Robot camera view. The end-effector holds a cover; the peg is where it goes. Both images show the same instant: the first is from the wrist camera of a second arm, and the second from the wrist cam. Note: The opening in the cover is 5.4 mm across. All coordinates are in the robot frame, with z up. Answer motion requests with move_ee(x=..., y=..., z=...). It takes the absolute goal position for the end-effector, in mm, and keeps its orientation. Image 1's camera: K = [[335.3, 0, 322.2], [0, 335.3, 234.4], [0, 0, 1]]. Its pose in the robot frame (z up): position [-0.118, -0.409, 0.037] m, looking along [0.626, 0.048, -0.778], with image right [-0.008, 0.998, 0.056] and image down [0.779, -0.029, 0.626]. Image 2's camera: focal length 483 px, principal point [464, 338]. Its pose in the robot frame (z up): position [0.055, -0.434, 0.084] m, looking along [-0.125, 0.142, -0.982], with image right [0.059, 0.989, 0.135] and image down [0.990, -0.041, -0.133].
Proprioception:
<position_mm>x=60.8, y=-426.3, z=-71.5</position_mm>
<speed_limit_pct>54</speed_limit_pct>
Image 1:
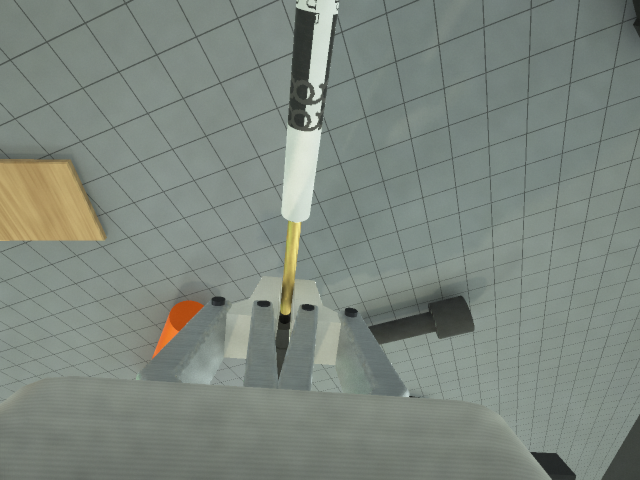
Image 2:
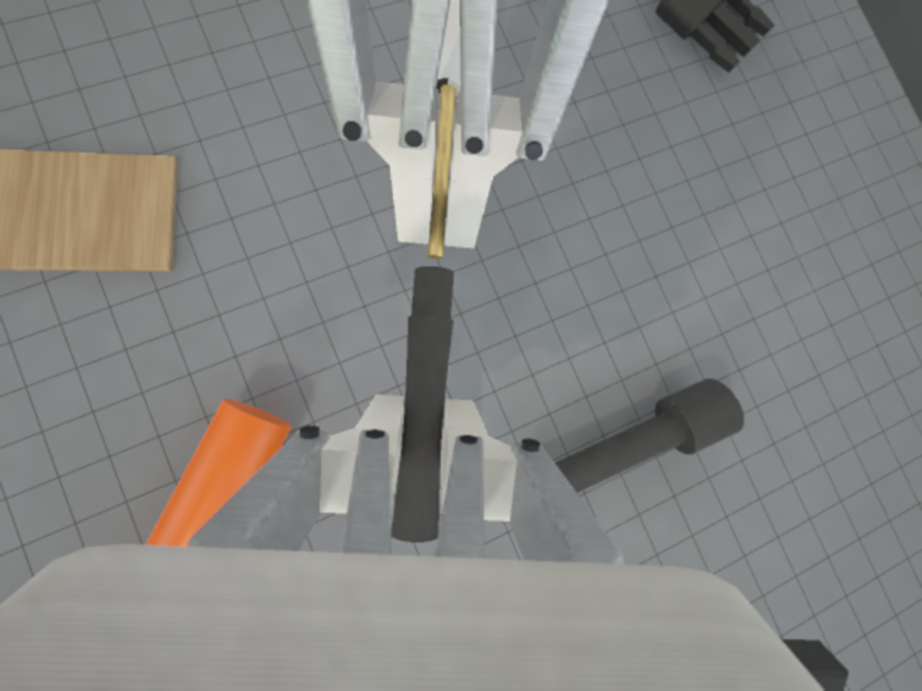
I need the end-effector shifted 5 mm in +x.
move_ee(x=65.8, y=-426.3, z=-71.5)
